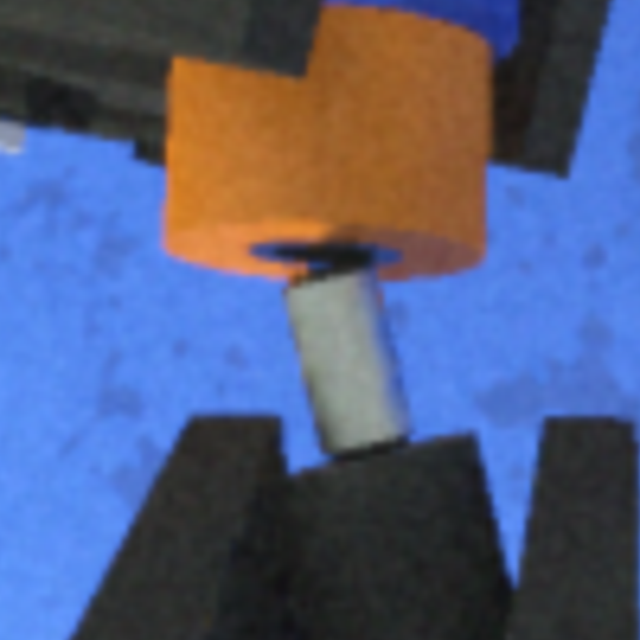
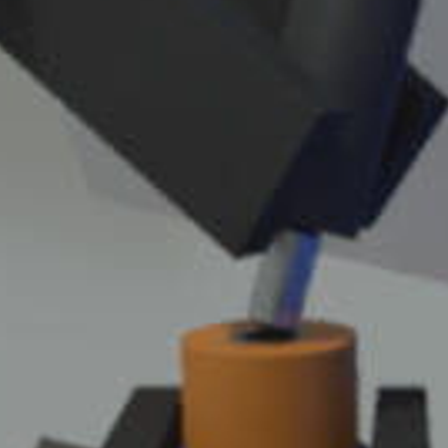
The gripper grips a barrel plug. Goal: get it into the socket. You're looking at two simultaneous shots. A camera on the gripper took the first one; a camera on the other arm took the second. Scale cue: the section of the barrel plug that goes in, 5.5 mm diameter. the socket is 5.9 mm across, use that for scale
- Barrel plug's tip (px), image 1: (326, 266)
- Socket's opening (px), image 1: (325, 253)
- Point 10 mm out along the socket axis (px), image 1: (318, 429)
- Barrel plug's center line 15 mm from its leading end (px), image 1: (387, 524)
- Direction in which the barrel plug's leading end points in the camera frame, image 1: [-0.23, -0.97, -0.03]
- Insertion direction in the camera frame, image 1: [0.01, -0.99, 0.16]
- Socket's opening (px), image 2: (269, 336)
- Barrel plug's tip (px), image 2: (270, 328)
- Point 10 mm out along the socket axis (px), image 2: (266, 238)
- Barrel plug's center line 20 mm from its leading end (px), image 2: (322, 137)
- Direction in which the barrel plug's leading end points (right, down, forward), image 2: [-0.28, 0.96, 0.10]
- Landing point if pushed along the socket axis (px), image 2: (270, 336)
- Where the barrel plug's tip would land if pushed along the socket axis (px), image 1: (326, 253)

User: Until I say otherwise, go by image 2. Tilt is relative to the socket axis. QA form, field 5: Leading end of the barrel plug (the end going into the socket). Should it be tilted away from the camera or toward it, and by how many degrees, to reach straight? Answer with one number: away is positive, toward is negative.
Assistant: 5°

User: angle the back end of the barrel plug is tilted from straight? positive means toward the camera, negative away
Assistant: -5°

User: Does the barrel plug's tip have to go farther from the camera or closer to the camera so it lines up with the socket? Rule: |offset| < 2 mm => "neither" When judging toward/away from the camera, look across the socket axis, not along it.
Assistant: neither

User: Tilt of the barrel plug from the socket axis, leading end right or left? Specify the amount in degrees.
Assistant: 17° left

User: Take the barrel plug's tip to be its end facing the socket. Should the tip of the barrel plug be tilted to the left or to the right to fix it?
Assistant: The tip should be tilted to the right.

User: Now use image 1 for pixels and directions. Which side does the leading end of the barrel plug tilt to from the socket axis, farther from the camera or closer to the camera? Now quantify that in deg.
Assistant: 9° closer
